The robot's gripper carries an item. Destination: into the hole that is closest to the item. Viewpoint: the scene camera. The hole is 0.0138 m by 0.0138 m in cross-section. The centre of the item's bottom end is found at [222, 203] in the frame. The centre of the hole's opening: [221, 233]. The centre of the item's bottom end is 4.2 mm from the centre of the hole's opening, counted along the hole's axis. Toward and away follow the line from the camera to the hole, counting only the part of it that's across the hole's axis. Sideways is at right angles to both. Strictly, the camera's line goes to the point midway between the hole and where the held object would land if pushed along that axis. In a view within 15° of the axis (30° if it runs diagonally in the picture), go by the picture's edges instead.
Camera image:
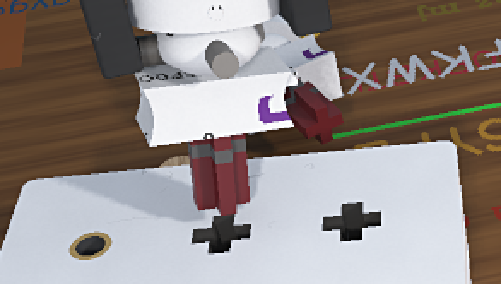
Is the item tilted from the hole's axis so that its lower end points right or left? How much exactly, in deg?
10° left

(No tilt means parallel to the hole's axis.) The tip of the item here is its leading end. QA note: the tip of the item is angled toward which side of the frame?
Left

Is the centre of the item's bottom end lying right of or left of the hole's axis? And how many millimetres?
2.3 mm right

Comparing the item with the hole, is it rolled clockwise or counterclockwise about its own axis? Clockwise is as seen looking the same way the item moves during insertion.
Counterclockwise

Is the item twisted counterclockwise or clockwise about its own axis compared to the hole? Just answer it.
Counterclockwise

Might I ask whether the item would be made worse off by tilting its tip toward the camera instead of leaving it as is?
Yes

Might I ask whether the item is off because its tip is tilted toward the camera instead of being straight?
Yes

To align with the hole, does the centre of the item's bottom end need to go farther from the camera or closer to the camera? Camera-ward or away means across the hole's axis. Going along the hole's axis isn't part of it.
Closer

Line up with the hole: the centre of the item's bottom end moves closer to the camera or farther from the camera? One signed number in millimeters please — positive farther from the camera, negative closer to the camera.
-5.7

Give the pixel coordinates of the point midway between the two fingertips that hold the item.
[212, 35]

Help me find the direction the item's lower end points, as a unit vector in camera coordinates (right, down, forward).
[-0.05, 0.83, 0.56]

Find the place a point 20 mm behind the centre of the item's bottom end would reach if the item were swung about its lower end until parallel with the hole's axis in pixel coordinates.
[201, 134]

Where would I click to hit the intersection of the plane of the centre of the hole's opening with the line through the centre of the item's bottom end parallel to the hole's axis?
[226, 216]
